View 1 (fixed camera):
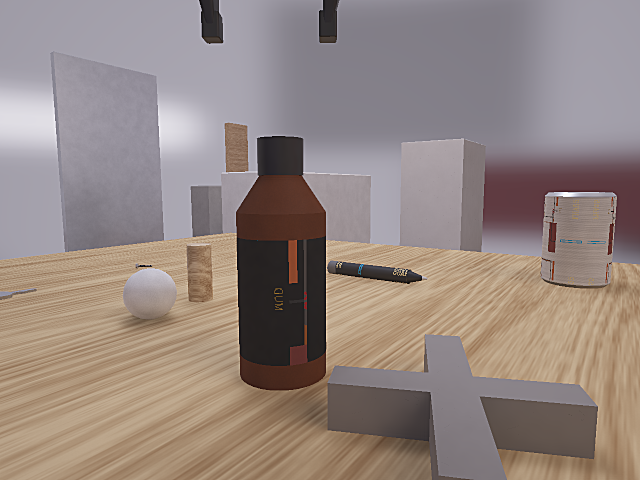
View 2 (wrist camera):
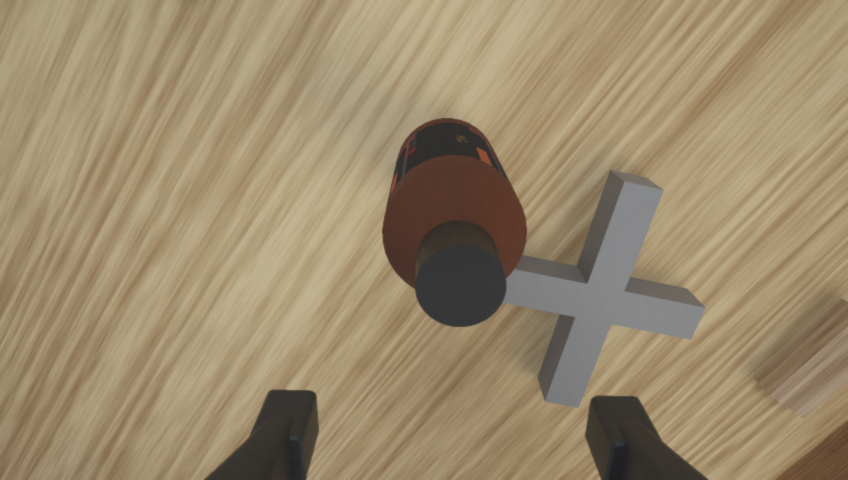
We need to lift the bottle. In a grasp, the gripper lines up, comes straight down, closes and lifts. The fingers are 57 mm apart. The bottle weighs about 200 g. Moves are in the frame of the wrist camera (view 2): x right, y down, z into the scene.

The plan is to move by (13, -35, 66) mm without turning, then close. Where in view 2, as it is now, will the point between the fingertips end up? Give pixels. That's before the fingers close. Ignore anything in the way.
(482, 245)

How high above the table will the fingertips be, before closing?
128 mm

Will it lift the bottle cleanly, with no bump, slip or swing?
Yes.

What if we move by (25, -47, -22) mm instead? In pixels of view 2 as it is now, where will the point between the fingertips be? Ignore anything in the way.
(603, 180)

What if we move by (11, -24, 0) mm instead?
(503, 300)
